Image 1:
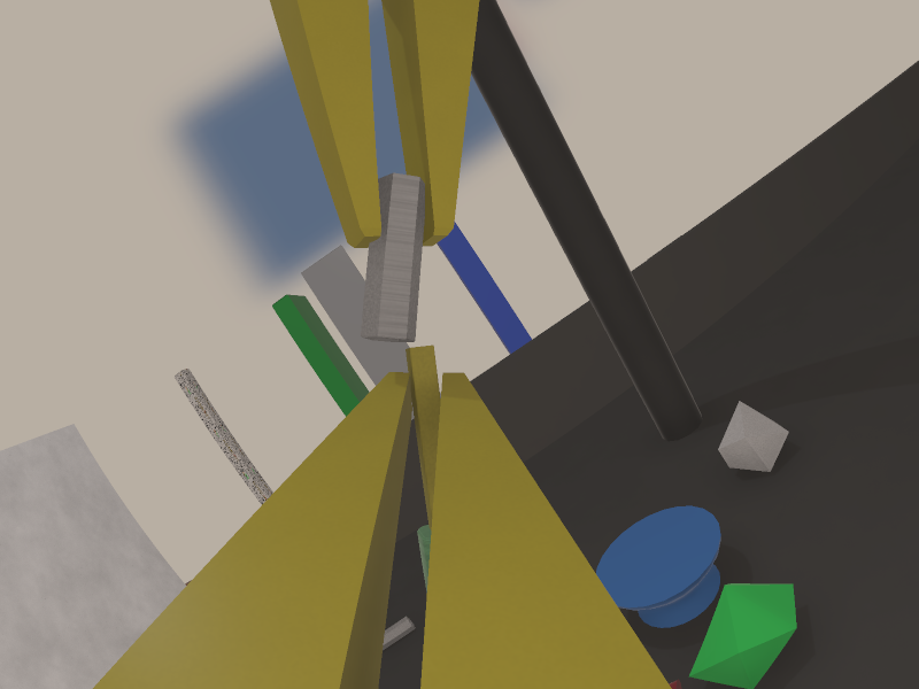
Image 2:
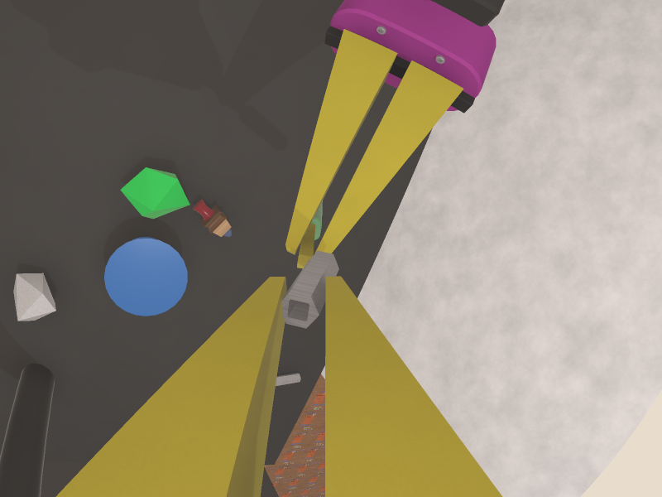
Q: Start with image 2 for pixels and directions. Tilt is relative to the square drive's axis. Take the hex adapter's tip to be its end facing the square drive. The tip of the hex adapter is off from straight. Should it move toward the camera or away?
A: toward

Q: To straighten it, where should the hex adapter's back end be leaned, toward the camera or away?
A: It should be leaned away from the camera.

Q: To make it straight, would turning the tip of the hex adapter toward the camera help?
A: Yes

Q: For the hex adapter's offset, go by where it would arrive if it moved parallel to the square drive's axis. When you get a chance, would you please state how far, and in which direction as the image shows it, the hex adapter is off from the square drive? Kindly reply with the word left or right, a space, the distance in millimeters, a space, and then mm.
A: right 8.1 mm

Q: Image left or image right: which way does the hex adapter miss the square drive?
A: Image right

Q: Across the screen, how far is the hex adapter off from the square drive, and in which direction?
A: 8.1 mm to the right

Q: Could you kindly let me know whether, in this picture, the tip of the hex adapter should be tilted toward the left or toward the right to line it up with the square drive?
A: The tip should be tilted toward the left.
